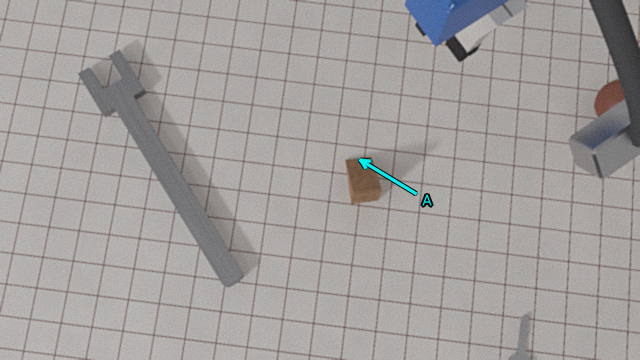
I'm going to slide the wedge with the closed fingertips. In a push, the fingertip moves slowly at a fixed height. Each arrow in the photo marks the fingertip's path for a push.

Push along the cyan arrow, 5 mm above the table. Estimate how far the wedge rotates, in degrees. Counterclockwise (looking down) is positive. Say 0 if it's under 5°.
40
